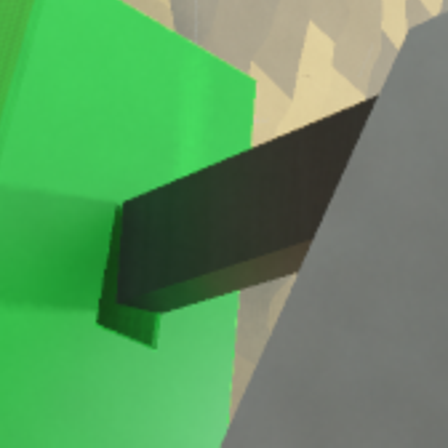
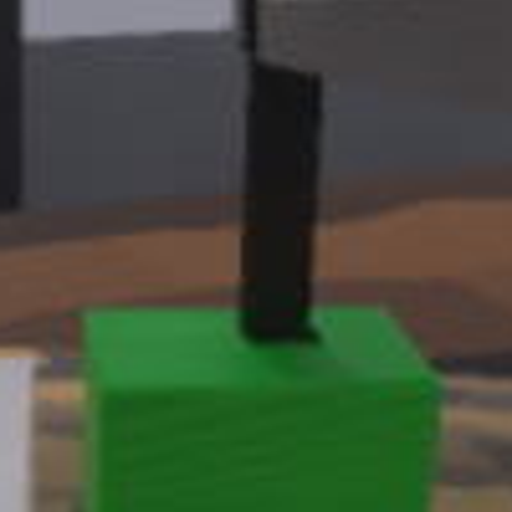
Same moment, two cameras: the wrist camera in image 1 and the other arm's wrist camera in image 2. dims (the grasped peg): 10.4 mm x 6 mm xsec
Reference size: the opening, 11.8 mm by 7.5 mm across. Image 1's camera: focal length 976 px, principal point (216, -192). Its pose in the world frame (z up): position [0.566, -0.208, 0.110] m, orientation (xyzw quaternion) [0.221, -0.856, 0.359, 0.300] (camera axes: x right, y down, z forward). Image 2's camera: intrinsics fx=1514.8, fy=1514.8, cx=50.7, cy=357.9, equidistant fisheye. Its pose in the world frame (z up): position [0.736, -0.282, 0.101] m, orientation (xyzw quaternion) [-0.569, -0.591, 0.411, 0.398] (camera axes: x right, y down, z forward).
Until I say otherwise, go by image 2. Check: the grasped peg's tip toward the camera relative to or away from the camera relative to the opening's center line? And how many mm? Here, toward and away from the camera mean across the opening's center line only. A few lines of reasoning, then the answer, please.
Image 2: tip at (273, 336), opening at (284, 337)
Image 1: tip at (140, 257), opening at (135, 275)
Let g be the gap along the axis, d the offset away from image 2's camera, and s the offset to the right in image 2
s ≈ -1.9 mm
In image 2 it looks 0.1 mm out along the axis: 0.94 g + 0.33 d = 0.1
In image 1 it looks -1.6 mm across the axis (down is positive): 0.69 d + 0.73 s = -1.6
Solving: g = 0.2 mm, d = -0.3 mm
Answer: 0.3 mm toward

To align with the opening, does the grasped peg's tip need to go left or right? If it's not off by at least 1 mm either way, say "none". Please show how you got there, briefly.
Tip at (273, 336), opening at (284, 337)
Gap along the axis ≈ 0.2 mm
Pushed straight in, it lands at (273, 337)
Its miss has a component of 11.4 px left
Scale that way ≈ 6.13 px/mm
Offset = 11.4 / 6.13 = 1.9 mm
Answer: right

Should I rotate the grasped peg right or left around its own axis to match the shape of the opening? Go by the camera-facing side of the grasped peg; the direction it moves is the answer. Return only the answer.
left

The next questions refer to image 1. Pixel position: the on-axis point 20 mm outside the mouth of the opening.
(265, 231)

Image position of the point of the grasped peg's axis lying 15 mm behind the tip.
(233, 223)

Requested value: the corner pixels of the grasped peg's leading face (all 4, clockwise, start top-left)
(121, 202), (163, 215), (159, 314), (114, 304)

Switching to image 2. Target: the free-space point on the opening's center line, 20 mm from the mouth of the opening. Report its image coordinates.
(290, 218)

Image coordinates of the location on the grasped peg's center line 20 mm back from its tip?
(279, 217)

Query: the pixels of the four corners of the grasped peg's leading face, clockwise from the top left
(237, 331), (297, 328), (309, 340), (248, 344)

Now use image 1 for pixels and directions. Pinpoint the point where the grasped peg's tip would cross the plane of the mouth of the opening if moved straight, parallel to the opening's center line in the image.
(139, 257)

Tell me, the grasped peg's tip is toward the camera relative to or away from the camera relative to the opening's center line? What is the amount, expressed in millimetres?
1.1 mm away

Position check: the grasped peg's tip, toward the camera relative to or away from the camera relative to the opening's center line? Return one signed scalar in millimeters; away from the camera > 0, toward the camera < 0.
1.1

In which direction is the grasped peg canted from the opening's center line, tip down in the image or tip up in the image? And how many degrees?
0°
